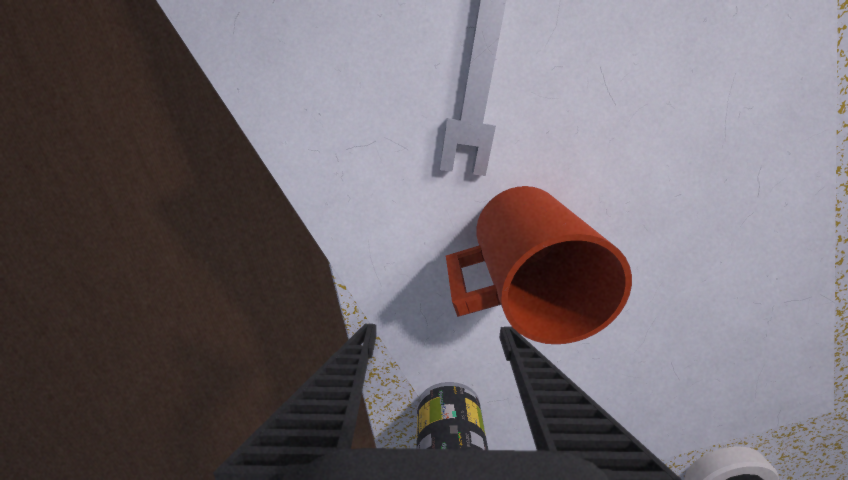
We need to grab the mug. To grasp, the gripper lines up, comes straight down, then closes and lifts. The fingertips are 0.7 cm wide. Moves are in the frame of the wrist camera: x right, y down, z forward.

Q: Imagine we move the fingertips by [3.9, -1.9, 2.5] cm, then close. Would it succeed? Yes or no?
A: Yes

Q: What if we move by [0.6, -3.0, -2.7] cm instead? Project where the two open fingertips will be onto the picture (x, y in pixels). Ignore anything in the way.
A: [382, 272] and [529, 276]

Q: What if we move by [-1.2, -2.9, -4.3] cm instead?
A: [326, 279] and [493, 283]

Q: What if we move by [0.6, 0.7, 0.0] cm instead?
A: [387, 343] and [511, 345]

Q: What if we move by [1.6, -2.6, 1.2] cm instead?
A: [409, 273] and [524, 276]

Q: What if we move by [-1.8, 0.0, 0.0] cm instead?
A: [339, 329] and [462, 331]

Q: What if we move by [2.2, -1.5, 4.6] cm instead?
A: [421, 285] and [518, 288]

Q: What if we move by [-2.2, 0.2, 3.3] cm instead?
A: [347, 317] and [449, 319]
